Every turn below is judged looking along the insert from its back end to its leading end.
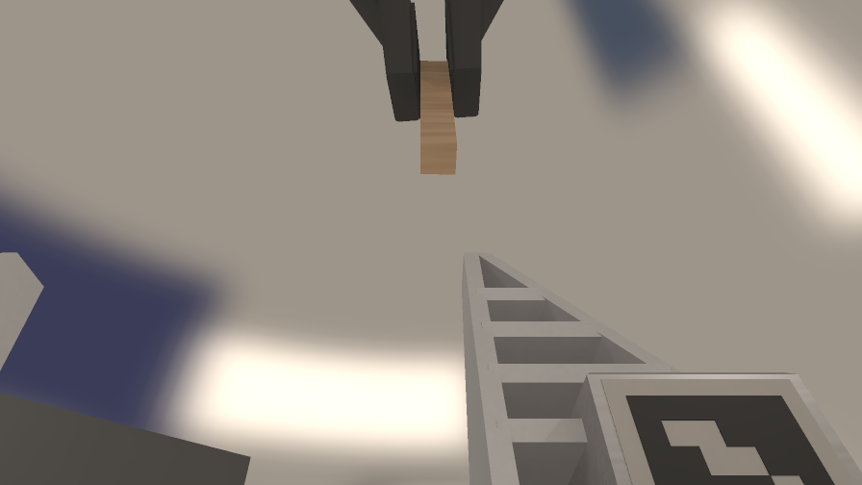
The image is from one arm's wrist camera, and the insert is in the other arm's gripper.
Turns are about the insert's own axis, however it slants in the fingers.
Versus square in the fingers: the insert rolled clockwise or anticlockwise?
Anticlockwise
